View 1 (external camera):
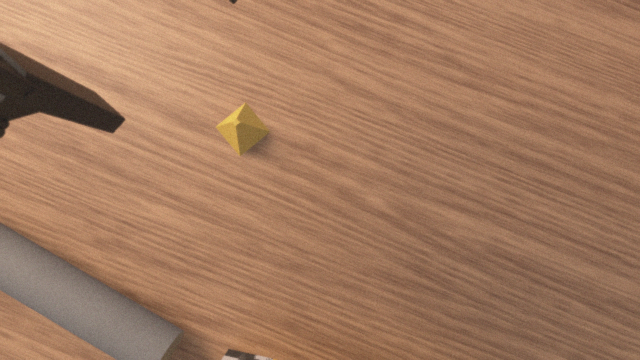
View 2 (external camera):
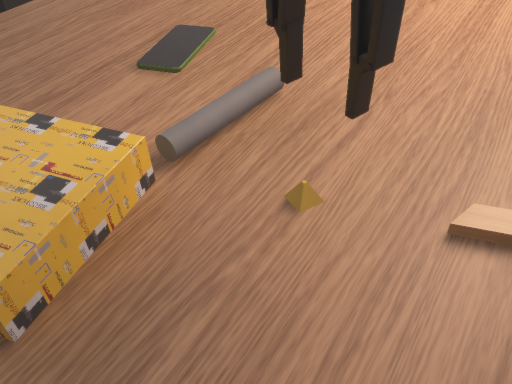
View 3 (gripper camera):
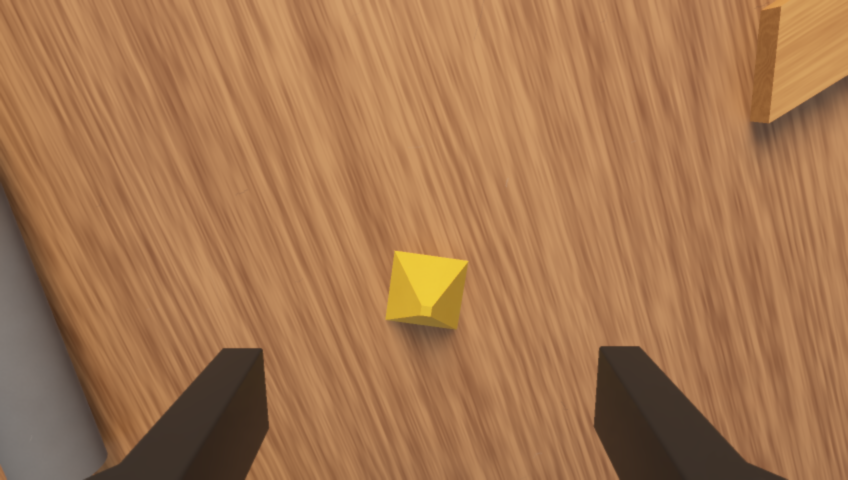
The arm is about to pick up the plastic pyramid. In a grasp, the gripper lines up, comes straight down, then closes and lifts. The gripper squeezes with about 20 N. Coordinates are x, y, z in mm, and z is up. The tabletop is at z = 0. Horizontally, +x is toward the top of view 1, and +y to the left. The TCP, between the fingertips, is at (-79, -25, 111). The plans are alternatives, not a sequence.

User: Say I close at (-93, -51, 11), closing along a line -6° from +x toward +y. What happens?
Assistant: It slips out of the fingers as they lift.

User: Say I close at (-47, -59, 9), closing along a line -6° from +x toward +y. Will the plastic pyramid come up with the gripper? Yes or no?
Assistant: No

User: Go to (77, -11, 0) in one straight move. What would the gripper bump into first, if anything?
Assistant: The trapezoidal block
